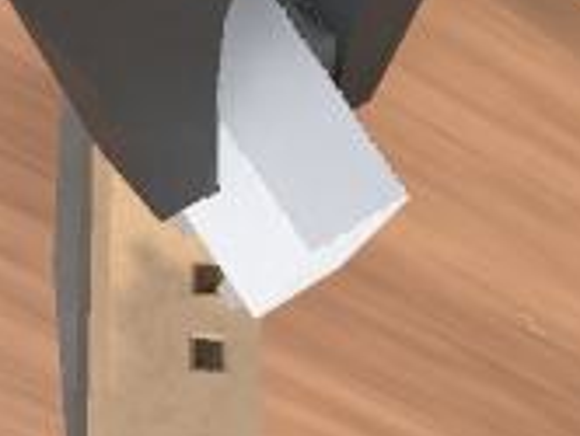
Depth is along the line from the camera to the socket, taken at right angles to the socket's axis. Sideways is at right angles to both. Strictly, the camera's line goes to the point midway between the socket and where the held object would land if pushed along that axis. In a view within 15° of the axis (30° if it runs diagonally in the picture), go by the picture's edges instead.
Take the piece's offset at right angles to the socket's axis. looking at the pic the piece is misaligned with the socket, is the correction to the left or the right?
to the right
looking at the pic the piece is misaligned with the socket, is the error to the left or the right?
to the left
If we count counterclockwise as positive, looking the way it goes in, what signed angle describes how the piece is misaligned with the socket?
34°
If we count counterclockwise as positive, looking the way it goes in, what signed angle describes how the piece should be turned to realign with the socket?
-34°
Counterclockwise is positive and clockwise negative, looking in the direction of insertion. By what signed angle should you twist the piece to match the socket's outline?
-34°
